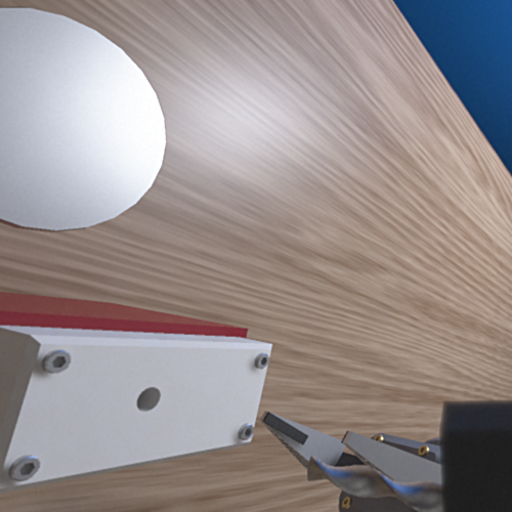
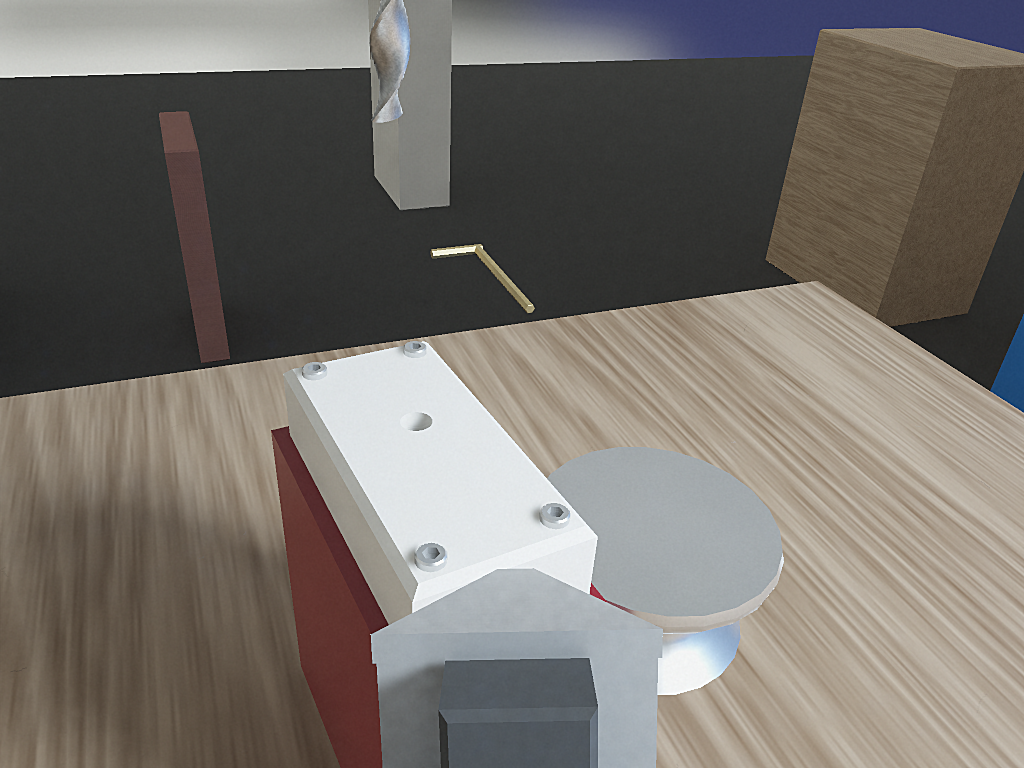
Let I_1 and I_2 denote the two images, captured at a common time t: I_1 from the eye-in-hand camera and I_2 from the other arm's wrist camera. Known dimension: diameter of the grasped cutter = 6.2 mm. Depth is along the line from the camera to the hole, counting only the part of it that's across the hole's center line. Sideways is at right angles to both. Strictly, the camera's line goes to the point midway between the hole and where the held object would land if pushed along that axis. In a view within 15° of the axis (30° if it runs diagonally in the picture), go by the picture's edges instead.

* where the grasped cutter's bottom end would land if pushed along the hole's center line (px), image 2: (395, 418)
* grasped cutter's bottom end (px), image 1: (310, 468)
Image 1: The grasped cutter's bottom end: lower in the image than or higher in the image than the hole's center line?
lower
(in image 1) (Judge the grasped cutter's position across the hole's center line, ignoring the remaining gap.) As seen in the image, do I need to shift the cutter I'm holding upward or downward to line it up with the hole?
upward
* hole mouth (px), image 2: (416, 421)
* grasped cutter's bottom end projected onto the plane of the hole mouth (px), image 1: (136, 413)
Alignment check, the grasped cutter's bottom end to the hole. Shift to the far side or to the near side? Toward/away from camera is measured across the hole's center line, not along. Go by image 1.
far side
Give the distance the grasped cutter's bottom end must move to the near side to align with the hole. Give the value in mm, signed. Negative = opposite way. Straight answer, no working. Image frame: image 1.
-1
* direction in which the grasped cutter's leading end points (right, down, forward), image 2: [-0.14, 0.70, 0.70]
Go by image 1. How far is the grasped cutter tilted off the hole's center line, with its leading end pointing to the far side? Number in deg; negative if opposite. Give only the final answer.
-13
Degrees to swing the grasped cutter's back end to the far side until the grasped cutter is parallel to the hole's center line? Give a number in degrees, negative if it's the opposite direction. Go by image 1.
-13
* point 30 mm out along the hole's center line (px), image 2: (414, 285)
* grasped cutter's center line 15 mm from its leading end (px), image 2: (390, 22)
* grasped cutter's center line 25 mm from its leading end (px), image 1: (418, 494)
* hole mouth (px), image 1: (148, 399)
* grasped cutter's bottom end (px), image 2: (387, 116)
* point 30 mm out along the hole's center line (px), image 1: (227, 422)
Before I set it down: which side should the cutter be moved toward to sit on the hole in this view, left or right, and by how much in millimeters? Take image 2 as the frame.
Right, 4 millimeters
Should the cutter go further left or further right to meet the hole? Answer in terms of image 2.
right
